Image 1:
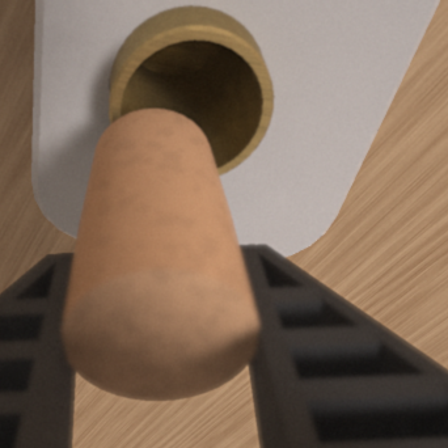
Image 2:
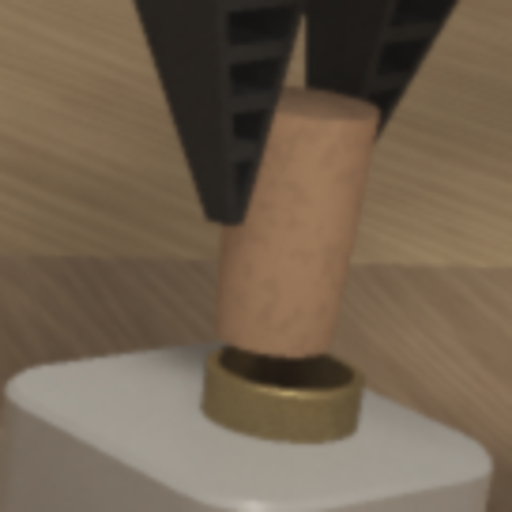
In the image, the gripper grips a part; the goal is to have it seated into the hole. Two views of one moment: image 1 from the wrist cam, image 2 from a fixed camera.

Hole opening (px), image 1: (191, 113)
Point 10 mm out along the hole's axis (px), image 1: (198, 150)
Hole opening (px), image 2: (286, 367)
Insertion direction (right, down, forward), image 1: [-0.04, -0.72, 0.69]
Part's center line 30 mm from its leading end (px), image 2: (302, 137)
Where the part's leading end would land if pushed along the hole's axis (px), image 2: (271, 347)
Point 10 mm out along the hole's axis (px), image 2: (295, 301)
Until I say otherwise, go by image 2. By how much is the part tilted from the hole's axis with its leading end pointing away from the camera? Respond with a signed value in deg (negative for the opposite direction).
-1
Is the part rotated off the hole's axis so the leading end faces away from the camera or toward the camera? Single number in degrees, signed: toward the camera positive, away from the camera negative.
+1
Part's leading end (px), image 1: (152, 164)
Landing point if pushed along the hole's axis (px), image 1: (152, 159)
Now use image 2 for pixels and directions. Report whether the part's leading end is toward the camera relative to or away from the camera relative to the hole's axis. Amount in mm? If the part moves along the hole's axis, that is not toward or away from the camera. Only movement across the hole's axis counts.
Away, 8.7 mm
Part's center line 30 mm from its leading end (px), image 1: (159, 309)
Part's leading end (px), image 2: (272, 338)
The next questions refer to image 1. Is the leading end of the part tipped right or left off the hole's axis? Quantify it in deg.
Right, 1 degree
